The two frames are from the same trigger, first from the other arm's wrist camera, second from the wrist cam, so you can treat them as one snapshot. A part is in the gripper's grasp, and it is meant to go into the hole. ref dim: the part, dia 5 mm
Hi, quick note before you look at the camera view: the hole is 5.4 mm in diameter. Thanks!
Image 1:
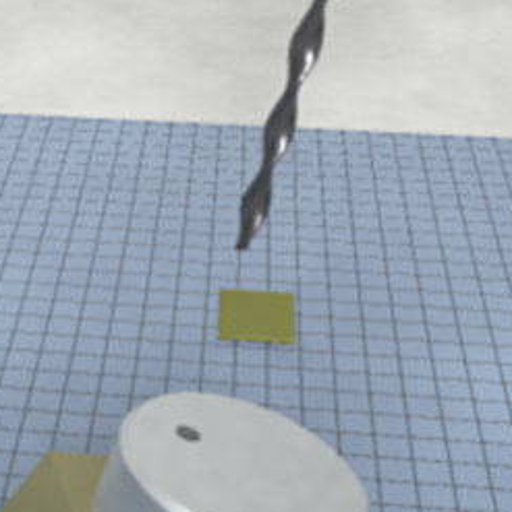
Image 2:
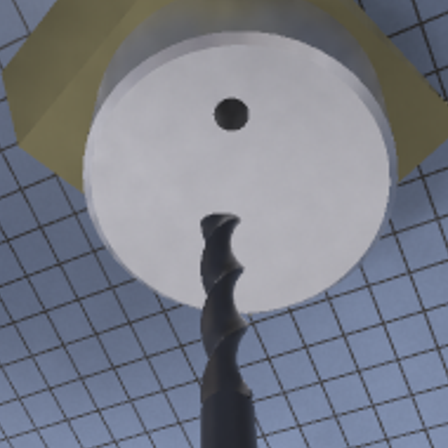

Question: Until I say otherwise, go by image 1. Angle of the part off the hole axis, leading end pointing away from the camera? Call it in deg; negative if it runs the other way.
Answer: -3
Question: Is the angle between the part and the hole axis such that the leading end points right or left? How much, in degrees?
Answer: Right, 5°
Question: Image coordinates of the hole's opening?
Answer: (187, 433)
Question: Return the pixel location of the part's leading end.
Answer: (241, 247)
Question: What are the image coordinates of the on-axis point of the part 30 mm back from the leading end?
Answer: (300, 62)
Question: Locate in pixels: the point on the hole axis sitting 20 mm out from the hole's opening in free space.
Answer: (226, 343)
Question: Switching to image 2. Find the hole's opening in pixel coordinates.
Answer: (231, 114)
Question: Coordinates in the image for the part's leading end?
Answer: (220, 221)
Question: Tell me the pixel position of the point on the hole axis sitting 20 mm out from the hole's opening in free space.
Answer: (231, 179)
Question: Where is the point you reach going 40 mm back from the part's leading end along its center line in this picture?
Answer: (227, 411)
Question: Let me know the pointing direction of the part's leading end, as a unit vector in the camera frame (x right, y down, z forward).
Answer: [-0.03, -0.59, 0.81]
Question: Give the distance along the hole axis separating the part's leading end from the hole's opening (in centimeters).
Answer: 3.75 cm
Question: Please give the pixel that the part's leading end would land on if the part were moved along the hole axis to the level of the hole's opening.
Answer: (223, 90)
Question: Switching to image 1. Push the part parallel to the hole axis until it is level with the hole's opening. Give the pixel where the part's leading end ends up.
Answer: (168, 425)
